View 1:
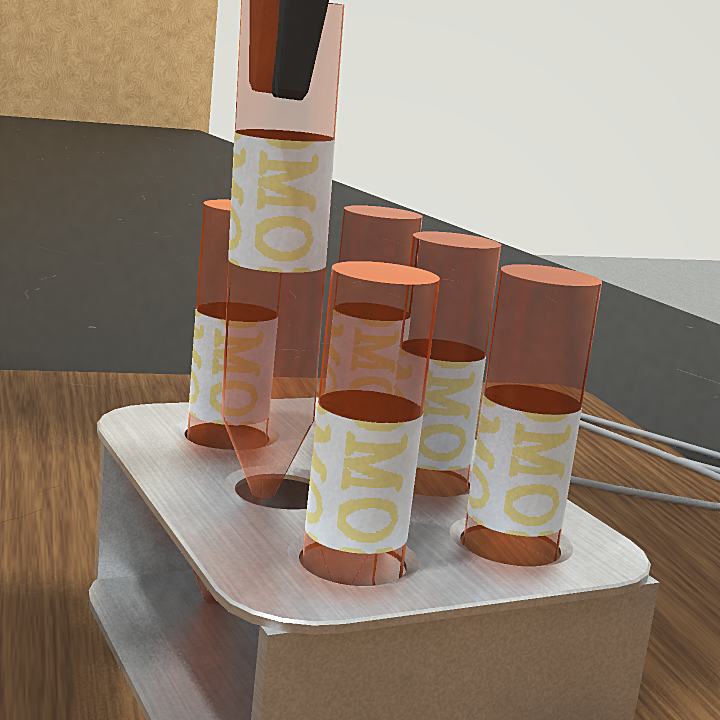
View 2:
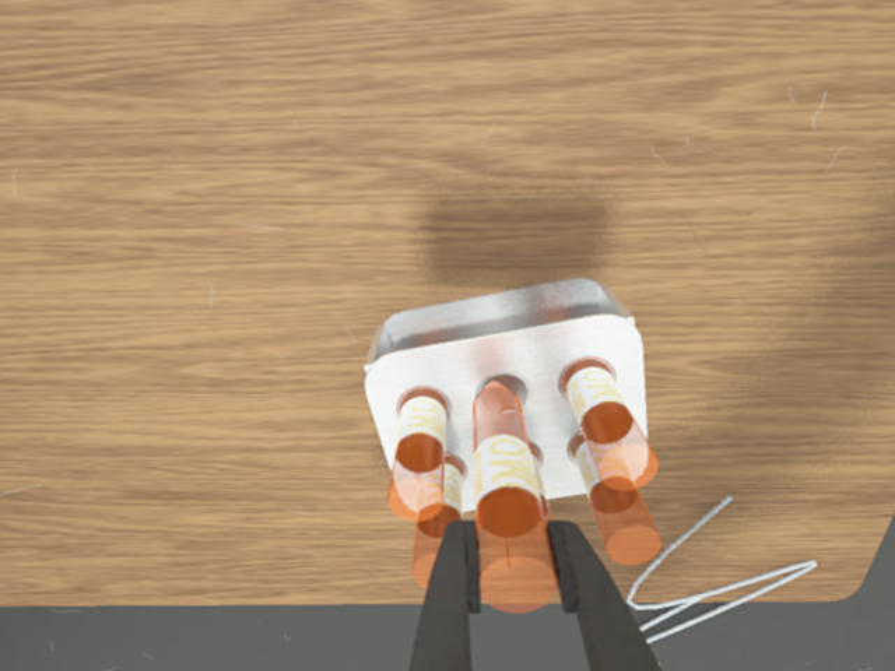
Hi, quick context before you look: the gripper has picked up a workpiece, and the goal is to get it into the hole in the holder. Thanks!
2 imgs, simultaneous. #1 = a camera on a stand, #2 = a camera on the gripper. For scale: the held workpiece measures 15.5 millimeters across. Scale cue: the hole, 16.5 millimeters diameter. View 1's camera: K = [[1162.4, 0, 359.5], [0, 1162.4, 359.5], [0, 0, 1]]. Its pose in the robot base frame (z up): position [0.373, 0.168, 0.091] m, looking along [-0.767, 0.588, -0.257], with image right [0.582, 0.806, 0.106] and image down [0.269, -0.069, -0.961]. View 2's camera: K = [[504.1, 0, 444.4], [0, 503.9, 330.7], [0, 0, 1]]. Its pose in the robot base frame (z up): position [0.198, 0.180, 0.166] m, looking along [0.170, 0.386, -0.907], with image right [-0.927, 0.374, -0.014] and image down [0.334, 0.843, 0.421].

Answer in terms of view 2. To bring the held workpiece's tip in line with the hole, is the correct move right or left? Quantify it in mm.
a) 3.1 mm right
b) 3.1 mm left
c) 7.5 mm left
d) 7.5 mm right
a

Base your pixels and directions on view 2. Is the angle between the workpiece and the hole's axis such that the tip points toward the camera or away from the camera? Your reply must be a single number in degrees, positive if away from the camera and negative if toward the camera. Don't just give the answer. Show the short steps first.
If it were straight, the workpiece would be seen about 31° from end-on
It's seen about 30° from end-on
Its tail end leans 31 - 30 = 1° toward the camera, so its tip points away from the camera
So: 1

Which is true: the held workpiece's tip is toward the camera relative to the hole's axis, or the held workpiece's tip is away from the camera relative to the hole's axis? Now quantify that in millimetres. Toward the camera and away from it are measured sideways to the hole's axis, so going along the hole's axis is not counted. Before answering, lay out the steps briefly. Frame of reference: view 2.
View 2: tip at (493, 386), hole at (504, 395)
View 1: tip at (263, 493), hole at (282, 486)
Let g be the gap along the axis, d the offset away from view 2's camera, and s the offset to the right in view 2
s ≈ -3.1 mm
In view 2 it looks -3.9 mm out along the axis: 0.54 g + 0.84 d + 0.01 s = -3.9
In view 1 it looks -1.5 mm out along the axis: 0.93 g + 0.14 d + 0.34 s = -1.5
Solving: g = 0.2 mm, d = -4.8 mm
So: Toward, 4.8 mm
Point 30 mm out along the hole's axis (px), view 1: (298, 318)
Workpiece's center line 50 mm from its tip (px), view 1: (281, 199)
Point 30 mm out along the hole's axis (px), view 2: (513, 451)
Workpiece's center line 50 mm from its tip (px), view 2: (505, 483)
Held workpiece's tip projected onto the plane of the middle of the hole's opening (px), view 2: (493, 385)
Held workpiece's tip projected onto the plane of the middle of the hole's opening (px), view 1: (263, 494)

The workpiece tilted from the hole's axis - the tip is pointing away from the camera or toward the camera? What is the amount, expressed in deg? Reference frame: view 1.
Away, 1°

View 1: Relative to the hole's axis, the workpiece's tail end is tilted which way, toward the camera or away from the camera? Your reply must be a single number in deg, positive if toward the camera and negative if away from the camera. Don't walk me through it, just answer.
1
